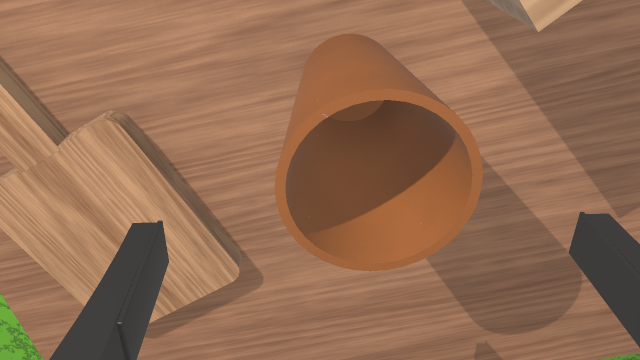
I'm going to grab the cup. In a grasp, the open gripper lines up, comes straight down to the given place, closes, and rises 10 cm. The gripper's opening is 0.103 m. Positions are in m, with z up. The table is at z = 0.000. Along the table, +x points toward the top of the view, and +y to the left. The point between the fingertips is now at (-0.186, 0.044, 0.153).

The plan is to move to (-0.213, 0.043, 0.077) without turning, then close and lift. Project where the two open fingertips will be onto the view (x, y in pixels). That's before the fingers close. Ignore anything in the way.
(217, 187) and (473, 183)

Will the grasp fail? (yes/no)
no

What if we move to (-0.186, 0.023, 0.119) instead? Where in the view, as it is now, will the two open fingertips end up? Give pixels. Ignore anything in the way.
(257, 173) and (587, 168)

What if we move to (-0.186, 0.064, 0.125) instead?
(116, 186) and (463, 180)

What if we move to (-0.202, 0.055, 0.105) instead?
(169, 199) and (468, 193)

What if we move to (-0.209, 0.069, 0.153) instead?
(82, 315) and (463, 305)
